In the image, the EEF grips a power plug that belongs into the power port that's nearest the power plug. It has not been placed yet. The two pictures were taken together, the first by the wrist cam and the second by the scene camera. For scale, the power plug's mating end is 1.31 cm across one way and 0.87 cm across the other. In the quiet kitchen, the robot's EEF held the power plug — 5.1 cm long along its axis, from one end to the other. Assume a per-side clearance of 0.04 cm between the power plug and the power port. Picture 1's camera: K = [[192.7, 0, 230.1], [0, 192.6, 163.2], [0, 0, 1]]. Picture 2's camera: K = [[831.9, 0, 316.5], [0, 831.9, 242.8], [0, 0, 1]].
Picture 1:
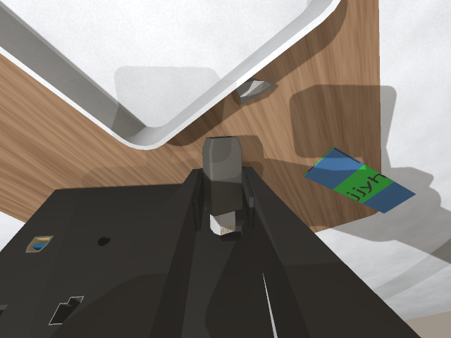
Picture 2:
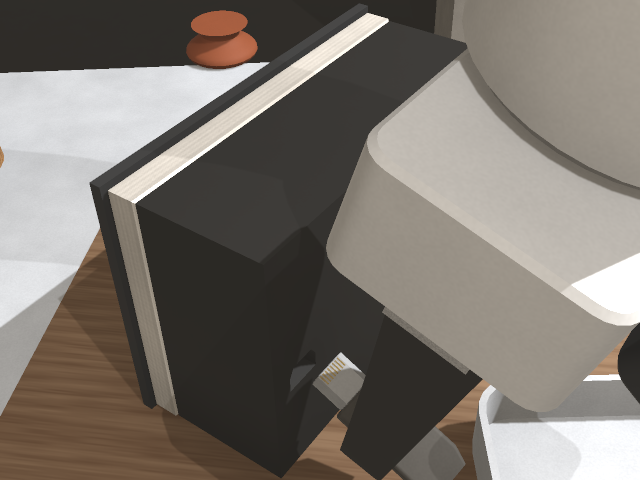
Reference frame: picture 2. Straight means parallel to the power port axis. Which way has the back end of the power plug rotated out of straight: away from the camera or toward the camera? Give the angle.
Away from the camera, 21°
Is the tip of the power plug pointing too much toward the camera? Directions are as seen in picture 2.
Yes
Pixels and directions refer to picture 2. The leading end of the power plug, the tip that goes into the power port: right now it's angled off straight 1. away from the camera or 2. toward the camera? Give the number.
2
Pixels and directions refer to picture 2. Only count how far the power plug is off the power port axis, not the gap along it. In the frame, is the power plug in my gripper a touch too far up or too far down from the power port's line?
up
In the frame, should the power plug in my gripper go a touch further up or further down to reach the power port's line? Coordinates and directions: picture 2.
down
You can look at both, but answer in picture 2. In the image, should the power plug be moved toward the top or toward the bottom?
Bottom
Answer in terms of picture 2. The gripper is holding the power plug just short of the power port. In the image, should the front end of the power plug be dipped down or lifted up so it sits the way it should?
down
